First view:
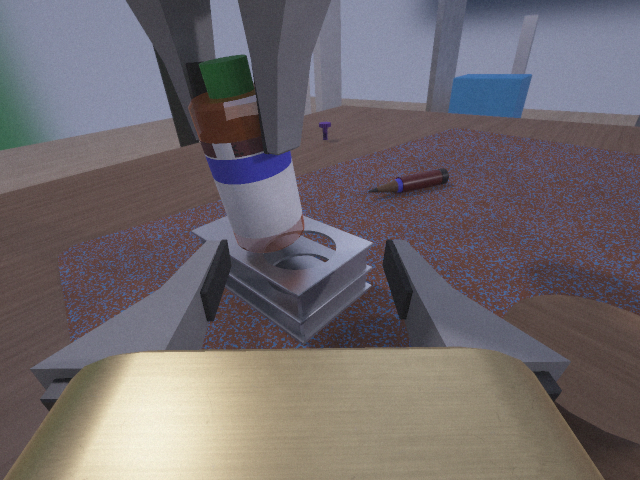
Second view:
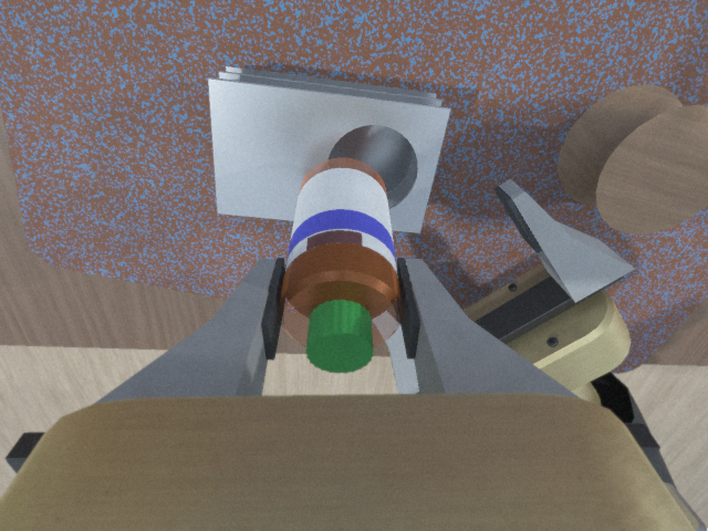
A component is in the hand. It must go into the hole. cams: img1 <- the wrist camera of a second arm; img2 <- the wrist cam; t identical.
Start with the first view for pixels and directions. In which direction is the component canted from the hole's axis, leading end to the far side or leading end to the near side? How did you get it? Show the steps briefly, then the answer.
Leading end at [271, 233]
50 mm back along its center line: [246, 144]
If it were straight, that would be at [257, 140]
The difference has a component of 2.1 px to the near side
At about 0.53 px/mm, that's 2.1 / 0.53 = 4.0 mm
Its rear end leans asin(4.0 / 50) = 5° that way, so its leading end points to the far side
Answer: far side
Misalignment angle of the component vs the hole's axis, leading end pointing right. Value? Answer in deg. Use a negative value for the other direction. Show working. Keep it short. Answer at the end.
Leading end at [271, 233]
50 mm back along its center line: [246, 144]
If it were straight, that would be at [257, 140]
The difference has a component of 11.2 px left
At about 2.19 px/mm, that's 11.2 / 2.19 = 5.1 mm
Its rear end leans asin(5.1 / 50) = 6° that way, so its leading end points right
Answer: 6
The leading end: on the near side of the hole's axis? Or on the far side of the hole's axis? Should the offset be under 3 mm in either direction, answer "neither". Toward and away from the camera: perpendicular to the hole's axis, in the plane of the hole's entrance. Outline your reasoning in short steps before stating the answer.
The first view: leading end at [271, 233], hole at [299, 248]
The second view: leading end at [343, 195], hole at [372, 171]
Let g be the gap along the axis, d the offset away from the first view's camera, and s the offset to the right in the first view
s ≈ -14.6 mm
In the first view it looks 9.4 mm out along the axis: 0.85 g + 0.53 d + 0.03 s = 9.4
In the second view it looks 7.6 mm out along the axis: 0.36 g - 0.78 d - 0.51 s = 7.6
Solving: g = 9.1 mm, d = 4.0 mm
Answer: far side
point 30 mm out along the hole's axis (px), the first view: [295, 198]
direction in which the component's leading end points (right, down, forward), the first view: [0.14, 0.79, 0.60]
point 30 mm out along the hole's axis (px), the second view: [377, 199]
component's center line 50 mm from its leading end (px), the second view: [341, 272]
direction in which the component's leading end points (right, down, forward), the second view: [-0.01, -0.66, 0.75]
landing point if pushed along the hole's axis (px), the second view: [342, 187]
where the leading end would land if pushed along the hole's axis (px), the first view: [273, 247]
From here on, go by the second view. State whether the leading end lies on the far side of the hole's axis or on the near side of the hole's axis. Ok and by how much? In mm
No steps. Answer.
far side, 6.1 mm
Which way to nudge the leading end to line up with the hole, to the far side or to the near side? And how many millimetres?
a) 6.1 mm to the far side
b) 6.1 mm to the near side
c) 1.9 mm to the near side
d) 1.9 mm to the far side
b
